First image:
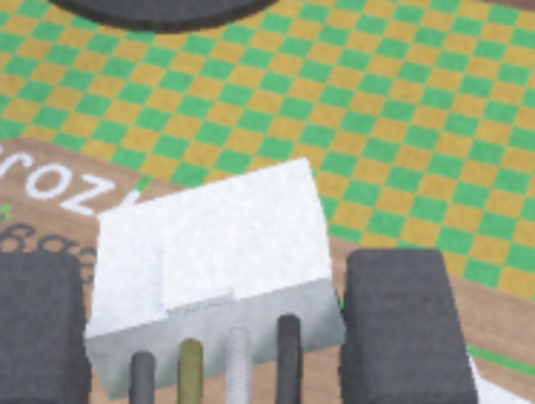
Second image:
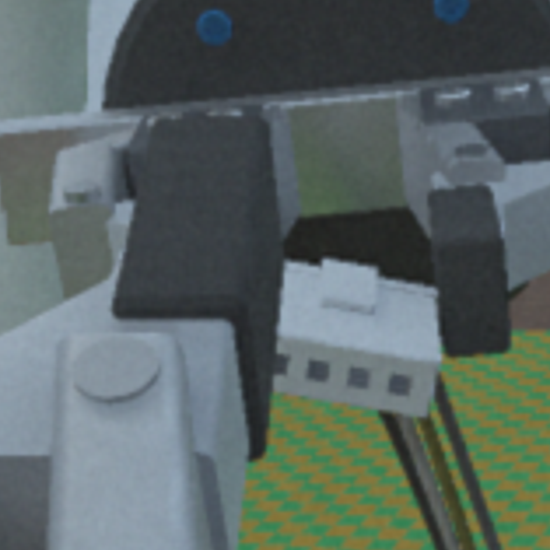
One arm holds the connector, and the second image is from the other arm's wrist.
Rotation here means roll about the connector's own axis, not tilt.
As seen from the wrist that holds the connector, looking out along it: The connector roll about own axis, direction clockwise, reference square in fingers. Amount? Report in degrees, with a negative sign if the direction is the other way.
-17
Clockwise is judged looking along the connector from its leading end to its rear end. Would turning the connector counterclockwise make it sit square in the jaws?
yes
